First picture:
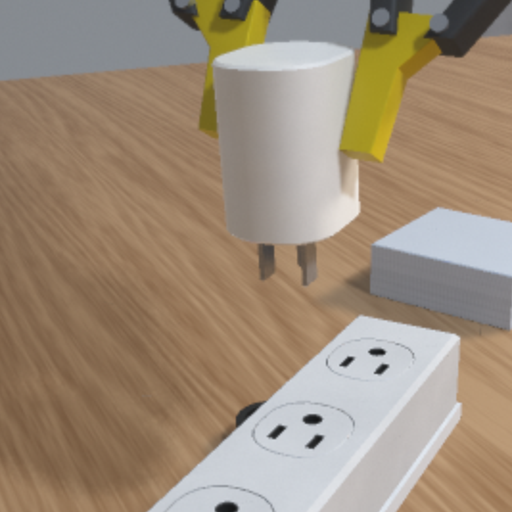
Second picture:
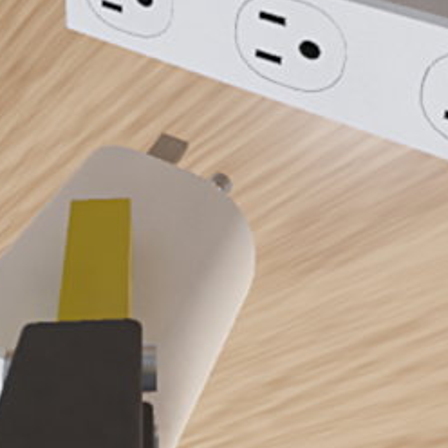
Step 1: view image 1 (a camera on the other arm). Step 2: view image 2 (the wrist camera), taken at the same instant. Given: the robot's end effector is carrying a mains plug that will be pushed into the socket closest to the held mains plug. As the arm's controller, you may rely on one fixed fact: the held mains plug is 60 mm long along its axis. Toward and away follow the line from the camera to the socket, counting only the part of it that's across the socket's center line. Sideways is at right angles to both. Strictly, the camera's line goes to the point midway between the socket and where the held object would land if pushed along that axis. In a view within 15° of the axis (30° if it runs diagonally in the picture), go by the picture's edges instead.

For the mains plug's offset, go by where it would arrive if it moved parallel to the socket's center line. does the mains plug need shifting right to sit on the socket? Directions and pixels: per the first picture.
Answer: yes

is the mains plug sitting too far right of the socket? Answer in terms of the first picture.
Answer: no

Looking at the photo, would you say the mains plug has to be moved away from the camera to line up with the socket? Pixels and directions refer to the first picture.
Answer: Yes

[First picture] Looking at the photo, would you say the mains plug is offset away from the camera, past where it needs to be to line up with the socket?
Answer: No

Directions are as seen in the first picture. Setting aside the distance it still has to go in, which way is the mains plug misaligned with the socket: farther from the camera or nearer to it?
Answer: Nearer

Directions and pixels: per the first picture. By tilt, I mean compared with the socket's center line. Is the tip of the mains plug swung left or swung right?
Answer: It's swung right.

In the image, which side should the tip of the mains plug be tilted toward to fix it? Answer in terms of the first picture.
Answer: Left

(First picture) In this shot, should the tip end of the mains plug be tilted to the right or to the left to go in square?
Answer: It should be tilted to the left.
